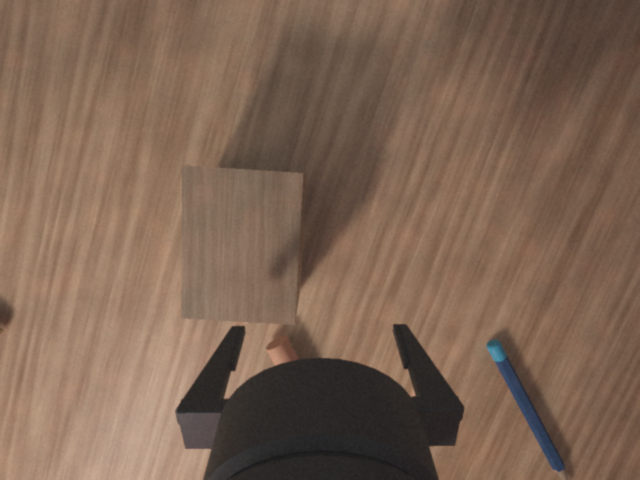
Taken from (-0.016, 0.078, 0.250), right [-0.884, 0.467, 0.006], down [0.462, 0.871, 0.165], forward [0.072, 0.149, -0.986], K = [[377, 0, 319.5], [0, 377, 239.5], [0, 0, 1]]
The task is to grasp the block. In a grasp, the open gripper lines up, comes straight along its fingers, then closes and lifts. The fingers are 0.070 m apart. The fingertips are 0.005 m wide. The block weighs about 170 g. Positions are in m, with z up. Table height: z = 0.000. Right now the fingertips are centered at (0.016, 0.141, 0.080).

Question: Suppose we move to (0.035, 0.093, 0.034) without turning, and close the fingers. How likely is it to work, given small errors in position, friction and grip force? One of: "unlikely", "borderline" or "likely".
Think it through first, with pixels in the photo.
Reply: Open fingertips: (191, 243) and (311, 241)
Their height above the table: 0.034 m
Way in: clear.
The fingers overlap it by 0.030 m from their tips.
Width at the pads: 0.059 m
Once gripped, the pads press on it head-on.
Weight: about 170 g
Center of mass: (251, 238)
The pads can hold that.
Answer: likely

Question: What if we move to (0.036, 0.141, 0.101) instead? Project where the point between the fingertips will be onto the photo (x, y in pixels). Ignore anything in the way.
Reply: (278, 368)

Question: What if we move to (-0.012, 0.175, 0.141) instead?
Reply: (446, 453)

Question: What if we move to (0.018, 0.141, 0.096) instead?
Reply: (316, 344)

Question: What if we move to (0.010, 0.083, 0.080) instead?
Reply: (270, 213)
